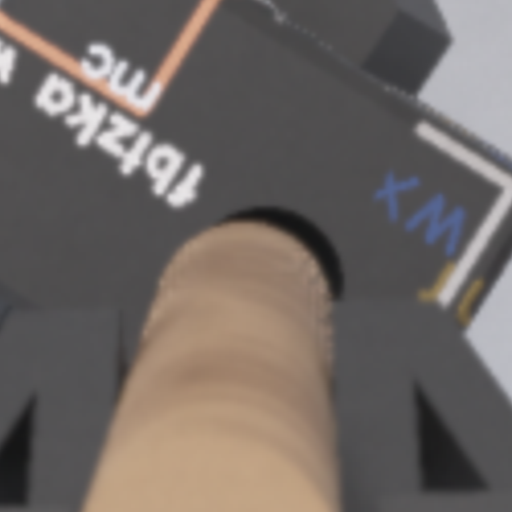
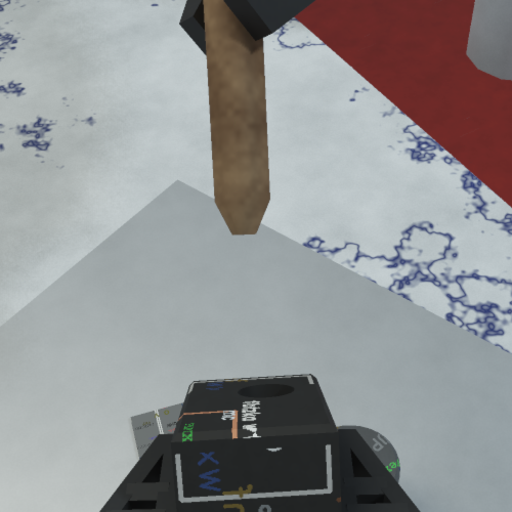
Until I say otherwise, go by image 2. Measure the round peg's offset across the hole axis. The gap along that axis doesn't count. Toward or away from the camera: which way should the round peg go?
Away from the camera
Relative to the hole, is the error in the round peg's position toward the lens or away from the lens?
Toward the lens
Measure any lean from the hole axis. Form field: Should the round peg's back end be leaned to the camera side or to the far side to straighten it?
The back end should be leaned 2.1° to the camera side.
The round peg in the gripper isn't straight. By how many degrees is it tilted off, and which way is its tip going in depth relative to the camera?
2.1°, tip toward the camera
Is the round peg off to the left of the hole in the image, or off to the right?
It's off to the left.
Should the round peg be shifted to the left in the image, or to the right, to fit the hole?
It should be shifted to the right.
